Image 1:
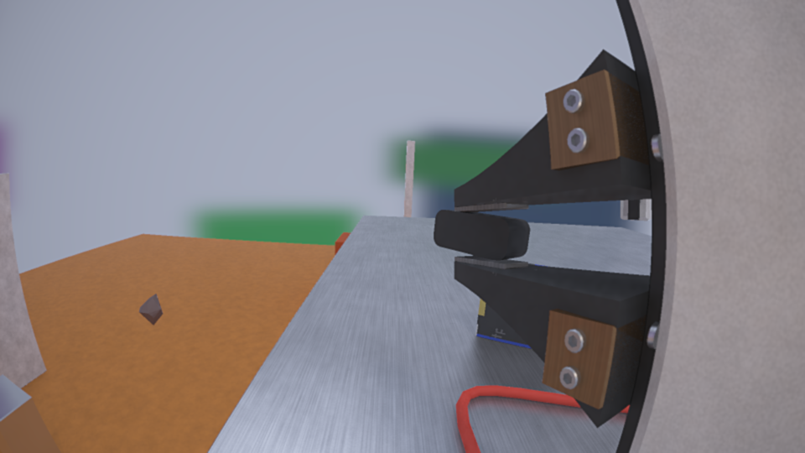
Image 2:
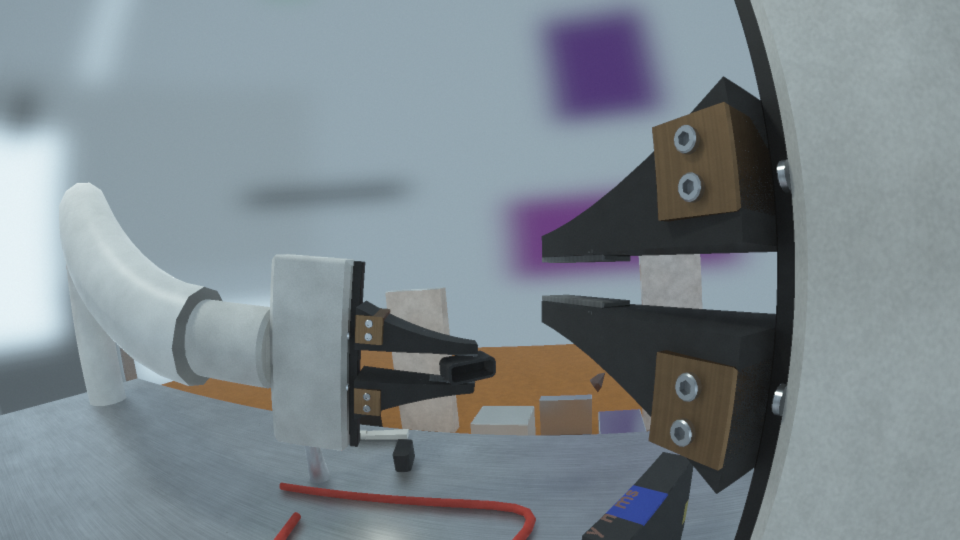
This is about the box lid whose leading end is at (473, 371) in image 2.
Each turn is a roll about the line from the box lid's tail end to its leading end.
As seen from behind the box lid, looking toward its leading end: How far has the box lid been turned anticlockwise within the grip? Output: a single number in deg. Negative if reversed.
-9
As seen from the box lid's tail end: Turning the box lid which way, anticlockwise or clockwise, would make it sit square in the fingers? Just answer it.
Anticlockwise
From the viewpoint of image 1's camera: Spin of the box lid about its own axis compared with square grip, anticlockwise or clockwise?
Clockwise
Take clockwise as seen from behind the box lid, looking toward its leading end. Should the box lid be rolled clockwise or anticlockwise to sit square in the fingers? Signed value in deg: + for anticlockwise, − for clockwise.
9
